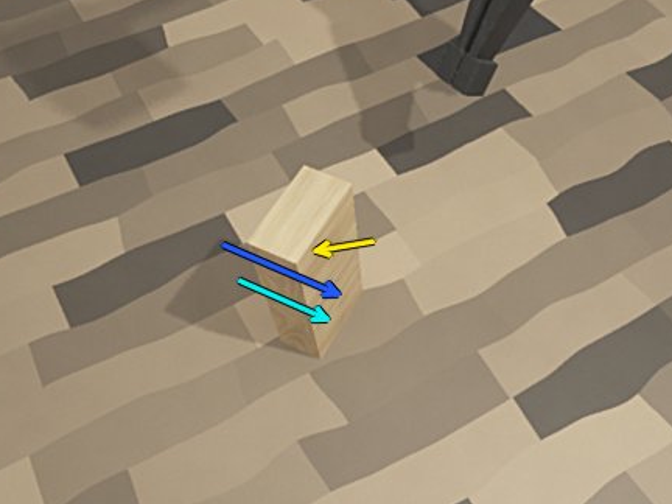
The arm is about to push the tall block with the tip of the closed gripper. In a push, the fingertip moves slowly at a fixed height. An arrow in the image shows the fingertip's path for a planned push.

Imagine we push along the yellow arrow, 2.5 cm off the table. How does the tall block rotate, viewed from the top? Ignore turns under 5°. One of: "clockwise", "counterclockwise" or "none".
counterclockwise
